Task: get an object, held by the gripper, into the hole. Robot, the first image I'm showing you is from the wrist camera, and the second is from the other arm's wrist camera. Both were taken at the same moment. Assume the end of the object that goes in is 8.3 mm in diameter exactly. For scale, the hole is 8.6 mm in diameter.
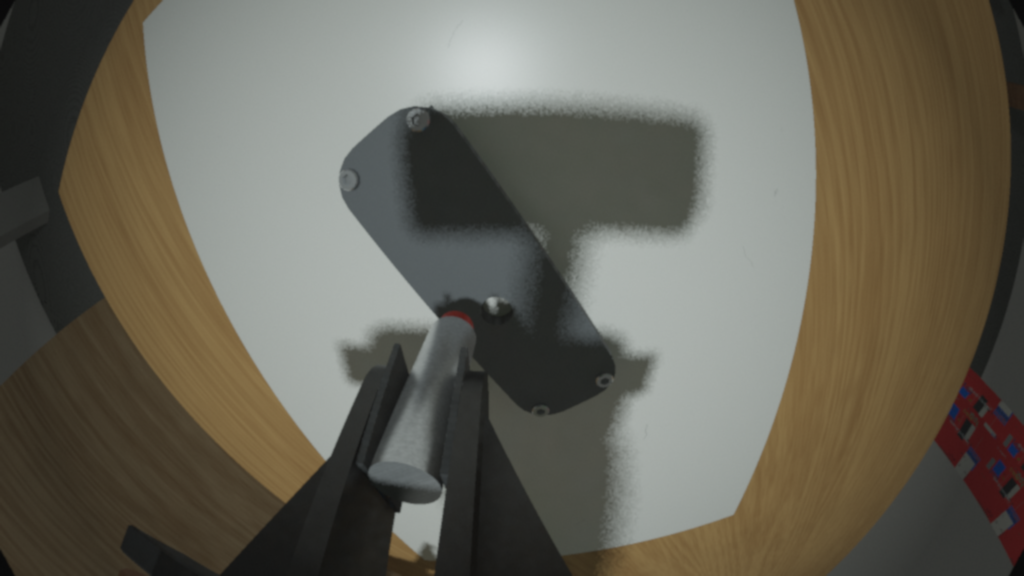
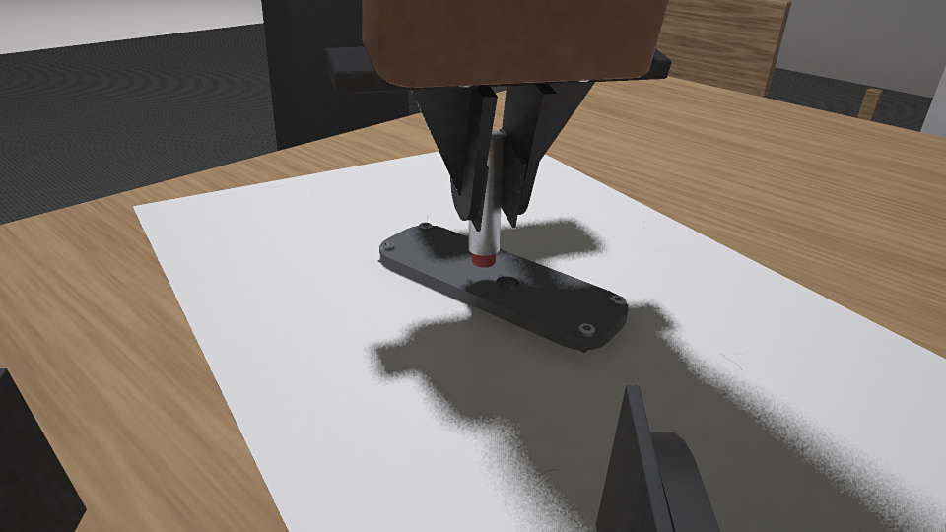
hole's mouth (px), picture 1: (496, 311)
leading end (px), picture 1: (456, 325)
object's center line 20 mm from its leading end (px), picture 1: (439, 376)
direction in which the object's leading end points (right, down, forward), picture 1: [0.04, -0.41, 0.91]
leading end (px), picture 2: (483, 262)
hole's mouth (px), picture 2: (507, 282)
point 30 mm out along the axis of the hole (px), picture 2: (513, 205)
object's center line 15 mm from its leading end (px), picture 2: (484, 223)
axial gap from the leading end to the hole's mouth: 9 mm
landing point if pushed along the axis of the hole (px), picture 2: (482, 284)
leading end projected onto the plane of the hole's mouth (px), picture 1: (461, 307)
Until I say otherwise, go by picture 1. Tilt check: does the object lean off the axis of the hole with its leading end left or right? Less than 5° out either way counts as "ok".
ok
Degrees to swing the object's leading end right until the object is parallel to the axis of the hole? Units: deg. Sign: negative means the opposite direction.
-1.4
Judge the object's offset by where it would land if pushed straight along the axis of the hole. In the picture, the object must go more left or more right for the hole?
More right
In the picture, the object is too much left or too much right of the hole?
Too much left
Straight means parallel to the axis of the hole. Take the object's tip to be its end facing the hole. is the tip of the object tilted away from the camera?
yes
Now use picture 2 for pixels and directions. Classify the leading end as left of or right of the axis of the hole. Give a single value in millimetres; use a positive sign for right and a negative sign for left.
-9
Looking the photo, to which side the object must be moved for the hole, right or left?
Right
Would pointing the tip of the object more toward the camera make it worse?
Yes
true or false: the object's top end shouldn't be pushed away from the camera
true
